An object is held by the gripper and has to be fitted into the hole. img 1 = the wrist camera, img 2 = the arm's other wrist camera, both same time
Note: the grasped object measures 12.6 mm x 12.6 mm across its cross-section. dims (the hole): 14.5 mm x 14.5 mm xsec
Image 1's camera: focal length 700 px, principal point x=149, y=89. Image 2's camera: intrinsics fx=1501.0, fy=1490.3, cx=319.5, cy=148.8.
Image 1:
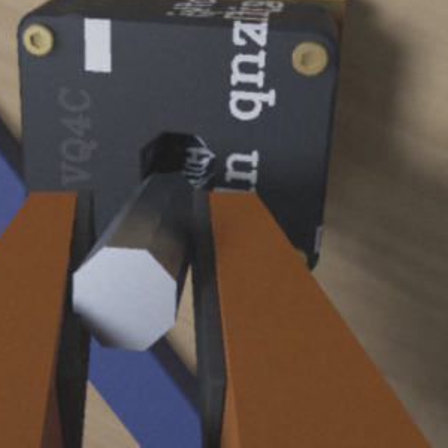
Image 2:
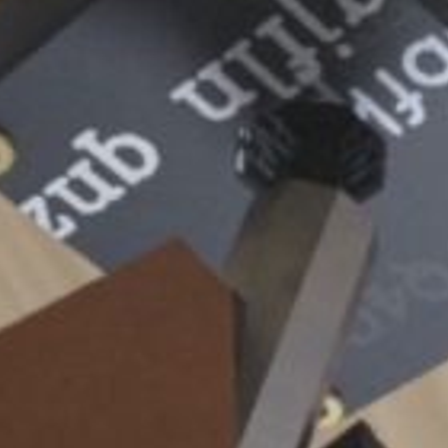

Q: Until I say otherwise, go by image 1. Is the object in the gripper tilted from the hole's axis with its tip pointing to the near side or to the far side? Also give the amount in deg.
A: 14° to the far side
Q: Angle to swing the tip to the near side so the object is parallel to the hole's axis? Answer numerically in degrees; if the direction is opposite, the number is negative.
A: +14
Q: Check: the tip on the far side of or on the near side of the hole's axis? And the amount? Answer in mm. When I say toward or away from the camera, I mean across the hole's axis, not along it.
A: 1.9 mm to the far side
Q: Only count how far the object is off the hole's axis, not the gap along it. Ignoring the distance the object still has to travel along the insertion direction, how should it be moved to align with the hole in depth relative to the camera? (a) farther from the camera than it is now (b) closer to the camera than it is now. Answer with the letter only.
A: b
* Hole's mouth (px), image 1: x=178, y=168
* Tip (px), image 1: x=167, y=206
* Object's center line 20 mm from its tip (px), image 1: x=152, y=238
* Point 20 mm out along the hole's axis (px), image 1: x=158, y=217
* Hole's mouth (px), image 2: x=310, y=159
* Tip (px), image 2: x=315, y=226
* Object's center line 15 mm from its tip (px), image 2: x=268, y=345
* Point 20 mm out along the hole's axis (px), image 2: x=294, y=290
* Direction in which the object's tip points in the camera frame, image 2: [0.28, -0.69, 0.66]
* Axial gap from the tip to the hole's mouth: 12.3 mm
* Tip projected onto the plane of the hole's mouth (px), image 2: x=324, y=149
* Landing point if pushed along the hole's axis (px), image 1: x=178, y=177
